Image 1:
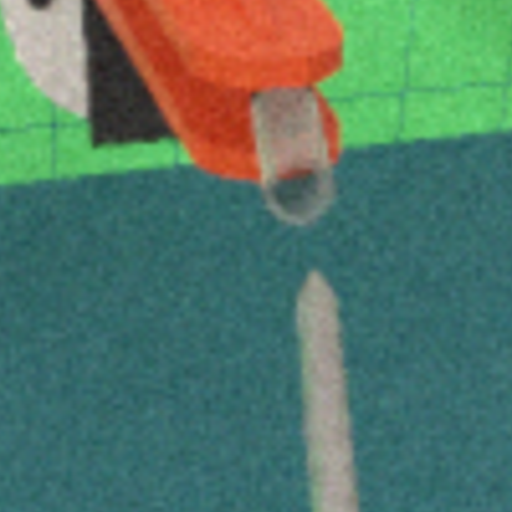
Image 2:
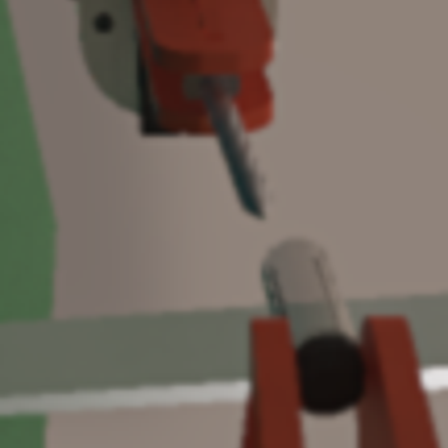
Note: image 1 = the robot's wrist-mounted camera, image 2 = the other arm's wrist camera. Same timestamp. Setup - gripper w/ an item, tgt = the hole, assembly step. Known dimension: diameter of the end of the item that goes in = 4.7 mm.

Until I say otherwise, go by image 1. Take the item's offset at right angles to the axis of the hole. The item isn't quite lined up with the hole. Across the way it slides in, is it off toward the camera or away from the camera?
away
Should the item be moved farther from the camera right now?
No
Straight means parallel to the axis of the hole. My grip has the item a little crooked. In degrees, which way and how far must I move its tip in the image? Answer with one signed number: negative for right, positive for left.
3°
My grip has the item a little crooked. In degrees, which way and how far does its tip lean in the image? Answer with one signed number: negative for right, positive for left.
-3°
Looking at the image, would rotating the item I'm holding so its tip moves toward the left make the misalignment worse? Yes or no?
No
